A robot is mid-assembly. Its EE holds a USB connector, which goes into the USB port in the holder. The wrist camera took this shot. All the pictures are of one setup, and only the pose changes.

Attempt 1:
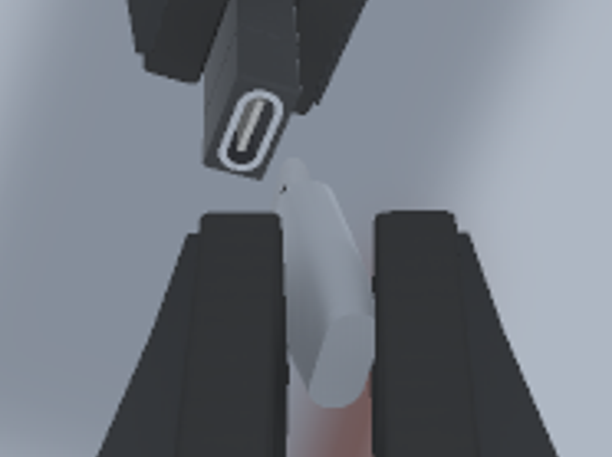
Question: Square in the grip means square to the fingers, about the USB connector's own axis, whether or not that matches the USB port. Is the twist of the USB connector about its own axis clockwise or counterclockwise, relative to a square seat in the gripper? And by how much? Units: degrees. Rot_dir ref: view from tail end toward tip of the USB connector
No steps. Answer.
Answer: Clockwise, 16°
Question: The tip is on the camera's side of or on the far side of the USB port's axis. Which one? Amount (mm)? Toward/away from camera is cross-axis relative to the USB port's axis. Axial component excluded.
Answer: Far side, 1.6 mm
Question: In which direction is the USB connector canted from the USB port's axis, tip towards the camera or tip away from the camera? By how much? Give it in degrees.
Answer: Away, 13°
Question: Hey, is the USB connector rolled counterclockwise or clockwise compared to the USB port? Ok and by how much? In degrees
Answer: Counterclockwise, 4°

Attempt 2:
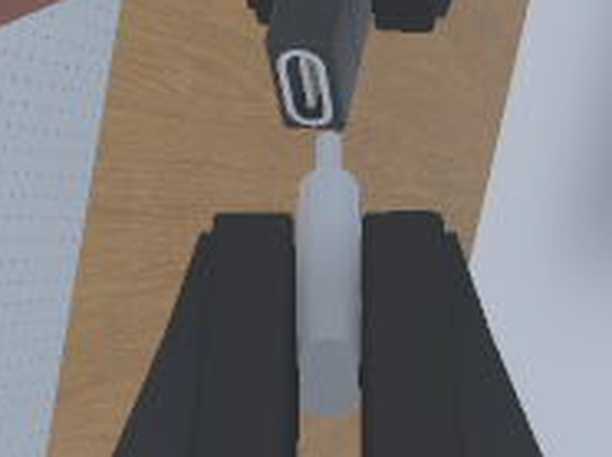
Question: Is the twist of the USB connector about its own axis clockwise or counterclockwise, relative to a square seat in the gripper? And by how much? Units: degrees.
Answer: 0°
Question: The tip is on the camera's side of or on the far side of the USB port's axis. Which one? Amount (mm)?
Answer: Far side, 2.2 mm
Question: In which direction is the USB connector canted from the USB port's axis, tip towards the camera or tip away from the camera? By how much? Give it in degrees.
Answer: Away, 15°
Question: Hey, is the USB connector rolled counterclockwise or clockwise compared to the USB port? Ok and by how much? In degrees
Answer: Clockwise, 5°
